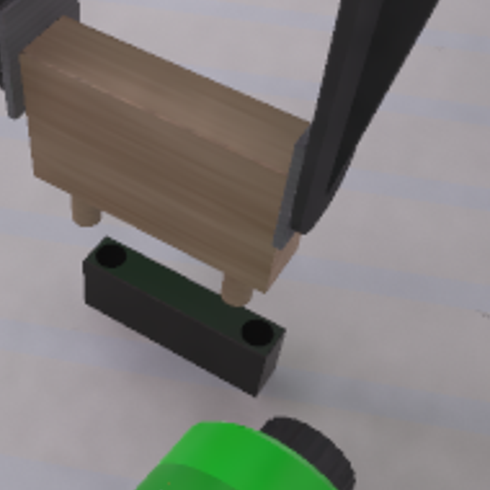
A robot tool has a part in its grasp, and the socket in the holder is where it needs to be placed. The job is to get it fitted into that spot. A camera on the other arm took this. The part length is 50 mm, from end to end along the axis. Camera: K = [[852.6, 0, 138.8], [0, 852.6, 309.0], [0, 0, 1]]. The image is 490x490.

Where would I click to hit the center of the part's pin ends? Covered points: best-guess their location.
(159, 255)

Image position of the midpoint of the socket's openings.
(182, 293)

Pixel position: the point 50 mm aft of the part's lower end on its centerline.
(168, 90)

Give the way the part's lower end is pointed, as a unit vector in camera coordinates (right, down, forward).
[-0.02, 0.57, 0.82]

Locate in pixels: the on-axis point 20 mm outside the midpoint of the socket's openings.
(187, 239)

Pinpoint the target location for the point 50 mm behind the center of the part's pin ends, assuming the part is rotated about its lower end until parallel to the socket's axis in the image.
(170, 87)

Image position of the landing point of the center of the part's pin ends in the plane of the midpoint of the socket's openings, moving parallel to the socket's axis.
(157, 281)

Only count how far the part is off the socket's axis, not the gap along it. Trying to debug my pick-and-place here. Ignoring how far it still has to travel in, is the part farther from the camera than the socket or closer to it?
Farther

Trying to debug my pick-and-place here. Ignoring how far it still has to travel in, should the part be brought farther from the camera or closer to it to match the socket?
Closer

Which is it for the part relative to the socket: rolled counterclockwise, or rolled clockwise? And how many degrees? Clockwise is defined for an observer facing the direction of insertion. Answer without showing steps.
0°
